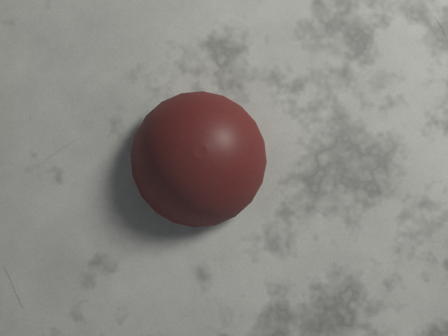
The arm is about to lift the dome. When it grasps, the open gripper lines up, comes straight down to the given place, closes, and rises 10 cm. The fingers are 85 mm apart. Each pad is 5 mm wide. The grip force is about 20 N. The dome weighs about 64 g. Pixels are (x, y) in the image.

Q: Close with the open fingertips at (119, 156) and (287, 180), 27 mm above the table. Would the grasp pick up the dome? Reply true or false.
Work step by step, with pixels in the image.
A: Way in: clear.
The fingers overlap it by 10 mm from their tips.
They meet a corner or a slope.
That's too steep for friction to hold.
Answer: false
